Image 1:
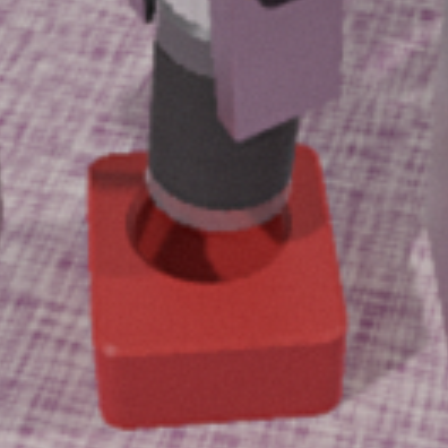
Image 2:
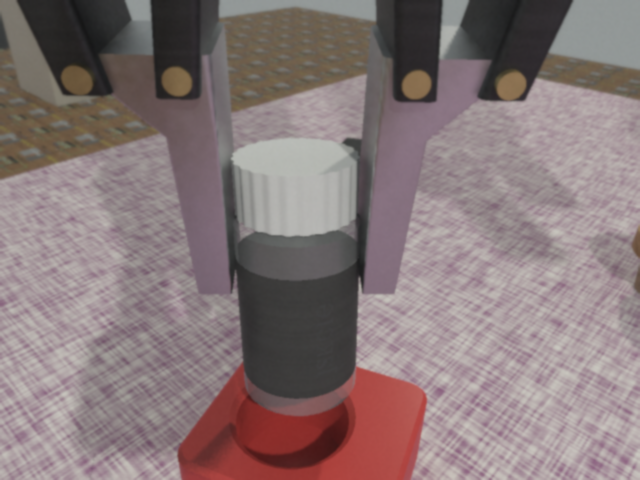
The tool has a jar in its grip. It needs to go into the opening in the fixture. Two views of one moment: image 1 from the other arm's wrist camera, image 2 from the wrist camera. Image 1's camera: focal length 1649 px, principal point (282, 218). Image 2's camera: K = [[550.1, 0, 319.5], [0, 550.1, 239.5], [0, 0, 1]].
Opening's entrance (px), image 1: (208, 221)
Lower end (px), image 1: (217, 188)
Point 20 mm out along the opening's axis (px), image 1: (207, 148)
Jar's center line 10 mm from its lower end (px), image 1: (221, 148)
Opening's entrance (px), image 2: (292, 414)
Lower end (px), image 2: (300, 382)
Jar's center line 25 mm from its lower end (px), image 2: (298, 296)
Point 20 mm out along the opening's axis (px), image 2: (292, 356)
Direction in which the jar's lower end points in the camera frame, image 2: [0.00, 0.90, 0.44]
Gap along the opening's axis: 10.4 mm
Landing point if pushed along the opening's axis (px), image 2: (300, 410)
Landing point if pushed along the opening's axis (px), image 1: (218, 225)
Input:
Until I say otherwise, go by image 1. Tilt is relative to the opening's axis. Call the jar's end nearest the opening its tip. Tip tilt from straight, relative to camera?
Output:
4° toward the camera.
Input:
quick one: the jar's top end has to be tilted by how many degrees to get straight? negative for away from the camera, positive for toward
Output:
+4°
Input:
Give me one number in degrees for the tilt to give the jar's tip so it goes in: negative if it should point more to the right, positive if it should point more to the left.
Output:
-4°
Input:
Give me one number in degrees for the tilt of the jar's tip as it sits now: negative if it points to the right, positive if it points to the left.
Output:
+4°
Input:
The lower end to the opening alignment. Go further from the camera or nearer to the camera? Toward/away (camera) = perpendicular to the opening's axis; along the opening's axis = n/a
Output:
Further
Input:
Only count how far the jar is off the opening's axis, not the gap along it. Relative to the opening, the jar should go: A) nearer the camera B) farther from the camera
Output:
B
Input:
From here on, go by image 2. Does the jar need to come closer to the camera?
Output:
Yes.
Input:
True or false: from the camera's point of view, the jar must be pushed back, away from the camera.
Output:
False
